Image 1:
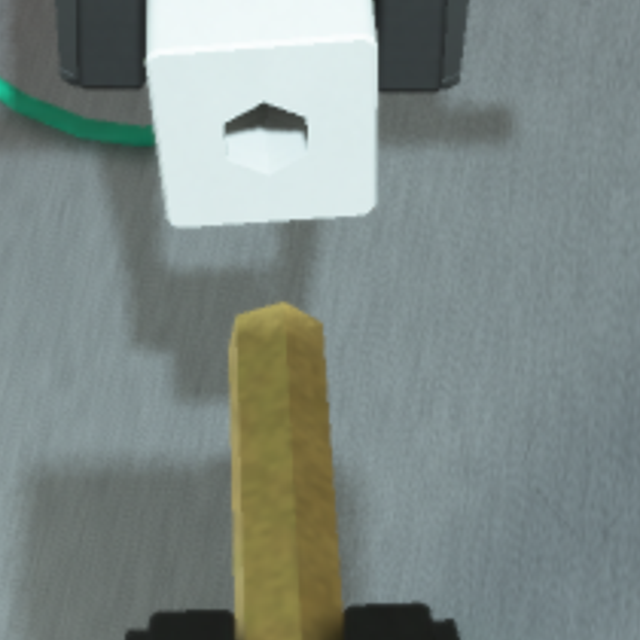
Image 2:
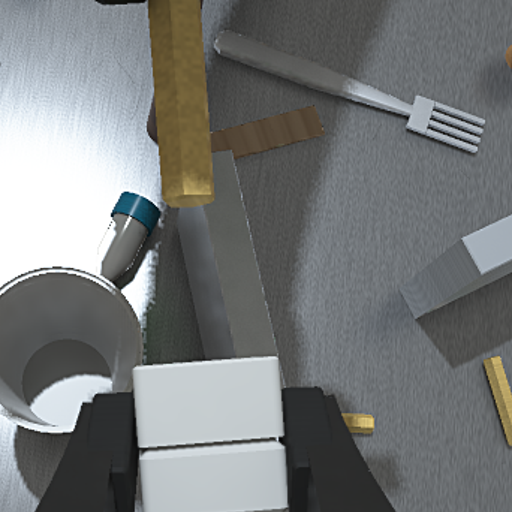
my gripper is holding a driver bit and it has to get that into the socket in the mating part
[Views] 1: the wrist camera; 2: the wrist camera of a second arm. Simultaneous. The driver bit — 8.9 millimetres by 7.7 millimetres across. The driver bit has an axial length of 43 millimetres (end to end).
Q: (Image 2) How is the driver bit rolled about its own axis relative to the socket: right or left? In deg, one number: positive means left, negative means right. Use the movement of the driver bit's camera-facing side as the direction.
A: +12
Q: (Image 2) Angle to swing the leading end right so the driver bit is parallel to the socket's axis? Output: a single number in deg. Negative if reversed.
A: 0
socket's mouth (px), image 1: (266, 139)
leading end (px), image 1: (275, 331)
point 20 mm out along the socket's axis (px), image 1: (273, 288)
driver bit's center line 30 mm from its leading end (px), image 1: (288, 617)
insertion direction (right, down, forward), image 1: [0.00, -0.82, 0.58]
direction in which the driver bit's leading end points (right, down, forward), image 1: [0.00, -0.82, 0.58]
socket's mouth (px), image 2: (201, 361)
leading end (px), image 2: (189, 203)
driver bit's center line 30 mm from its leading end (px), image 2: (174, 12)
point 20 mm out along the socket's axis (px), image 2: (191, 235)
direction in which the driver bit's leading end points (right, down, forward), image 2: [0.08, 1.00, 0.02]
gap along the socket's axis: 25 mm
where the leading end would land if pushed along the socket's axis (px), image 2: (201, 361)
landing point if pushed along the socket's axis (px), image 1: (266, 139)
